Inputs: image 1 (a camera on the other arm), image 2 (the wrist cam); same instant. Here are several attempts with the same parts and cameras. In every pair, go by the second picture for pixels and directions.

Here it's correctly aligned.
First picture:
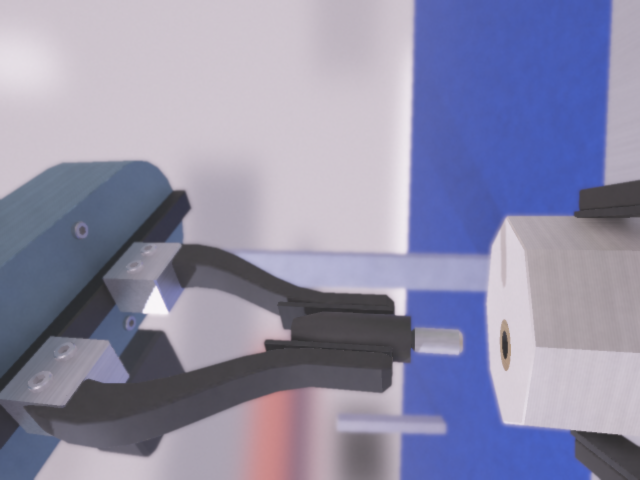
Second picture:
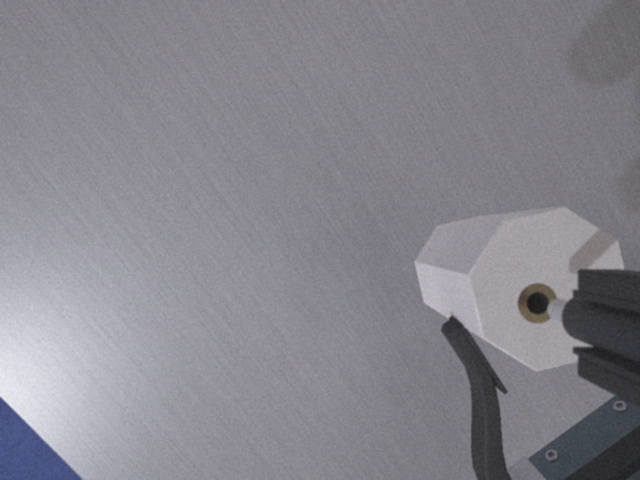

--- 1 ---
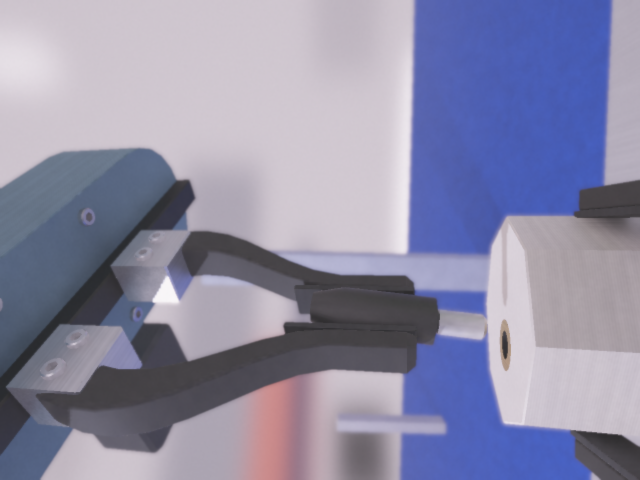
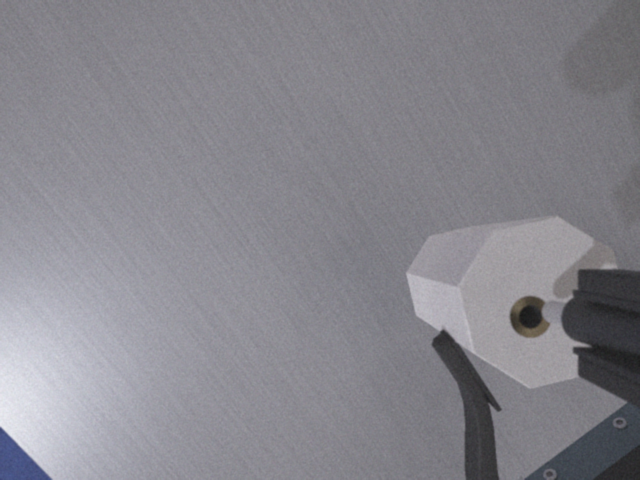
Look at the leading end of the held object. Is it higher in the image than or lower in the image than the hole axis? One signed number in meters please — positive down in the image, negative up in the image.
-0.0028

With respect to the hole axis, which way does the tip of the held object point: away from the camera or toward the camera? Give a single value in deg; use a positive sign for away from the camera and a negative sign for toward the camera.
-6

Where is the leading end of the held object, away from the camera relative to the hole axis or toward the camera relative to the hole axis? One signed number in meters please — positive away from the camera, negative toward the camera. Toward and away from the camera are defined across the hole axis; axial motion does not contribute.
0.0022
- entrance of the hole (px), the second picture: (530, 316)
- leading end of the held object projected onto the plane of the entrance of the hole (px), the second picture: (541, 308)
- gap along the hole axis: 0.0041 m
